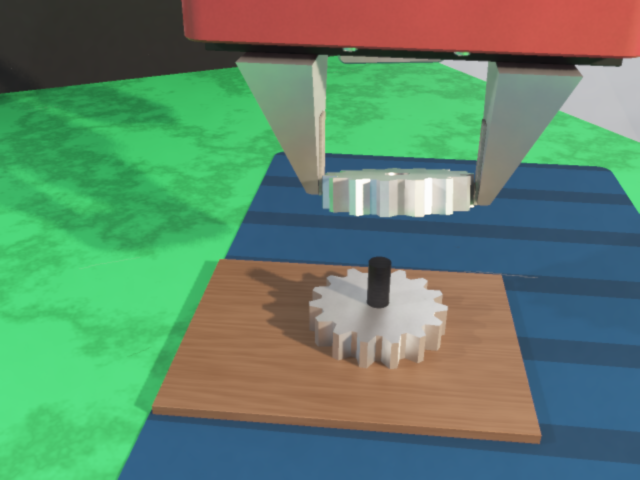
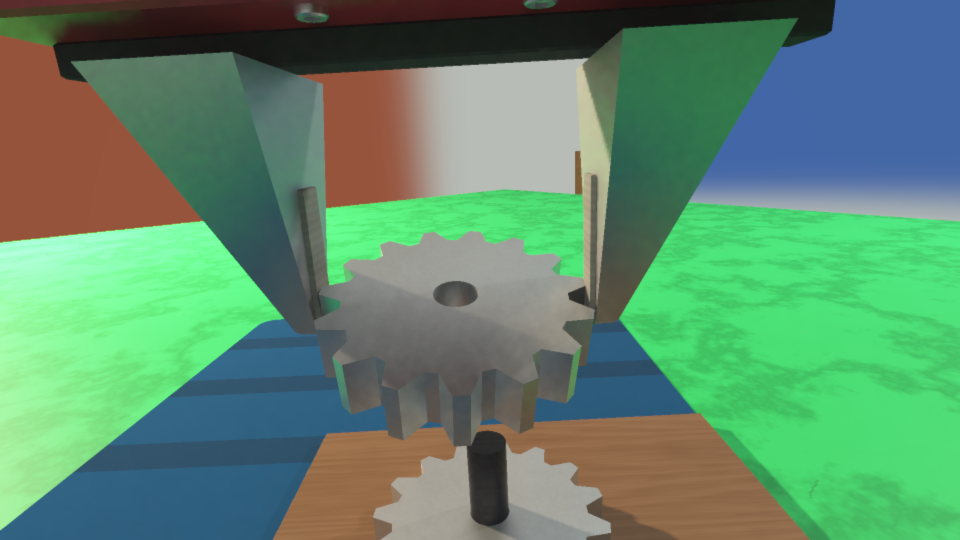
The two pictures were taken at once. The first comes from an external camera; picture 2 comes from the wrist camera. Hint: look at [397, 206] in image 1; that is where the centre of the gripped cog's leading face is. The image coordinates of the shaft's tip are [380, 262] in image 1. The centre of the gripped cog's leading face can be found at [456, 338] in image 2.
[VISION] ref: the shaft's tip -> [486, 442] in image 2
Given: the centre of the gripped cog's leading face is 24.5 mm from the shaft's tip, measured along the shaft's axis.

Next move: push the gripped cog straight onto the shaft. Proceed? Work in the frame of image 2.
Not yet. Tilt the gripped cog's top 3° left and 18° away from the camera, pivoting on its bottom. Shift the gripped cog 5 mm right and 1 mm towards the camera. Then slide it straight on.
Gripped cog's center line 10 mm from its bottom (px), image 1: [397, 178]
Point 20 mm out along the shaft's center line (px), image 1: [382, 215]
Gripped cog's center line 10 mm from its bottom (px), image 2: [455, 300]
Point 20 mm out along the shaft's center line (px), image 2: [481, 359]
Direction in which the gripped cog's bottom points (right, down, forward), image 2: [-0.01, 0.85, 0.53]
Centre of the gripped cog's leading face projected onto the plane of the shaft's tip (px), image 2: [463, 440]
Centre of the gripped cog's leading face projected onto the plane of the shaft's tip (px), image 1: [393, 264]

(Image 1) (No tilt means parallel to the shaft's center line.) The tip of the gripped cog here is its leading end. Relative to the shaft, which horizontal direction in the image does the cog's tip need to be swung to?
Left
